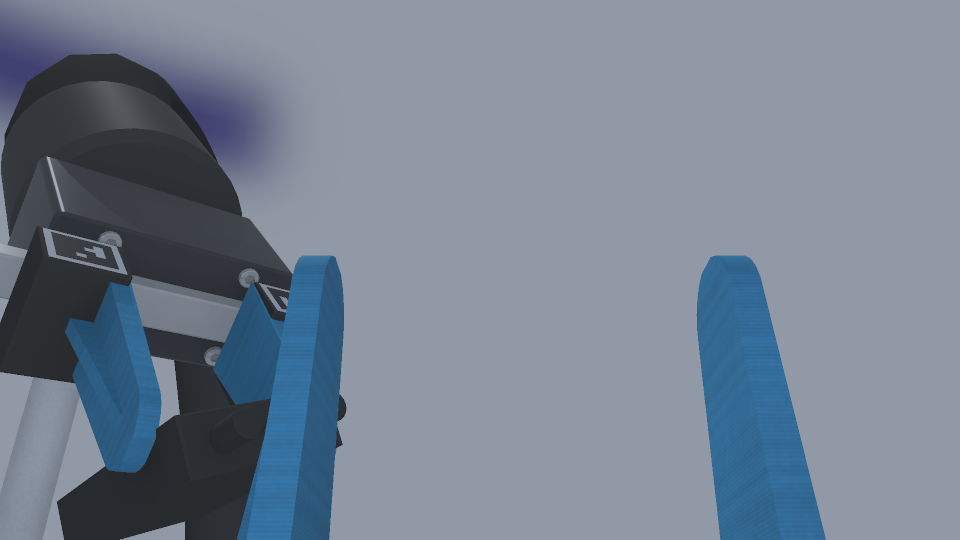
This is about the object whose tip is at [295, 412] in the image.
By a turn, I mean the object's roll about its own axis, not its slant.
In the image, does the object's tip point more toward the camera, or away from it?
toward
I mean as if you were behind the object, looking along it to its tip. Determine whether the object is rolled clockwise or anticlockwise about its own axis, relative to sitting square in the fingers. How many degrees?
17.9 degrees clockwise
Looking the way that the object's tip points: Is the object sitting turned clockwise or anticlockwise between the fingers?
clockwise
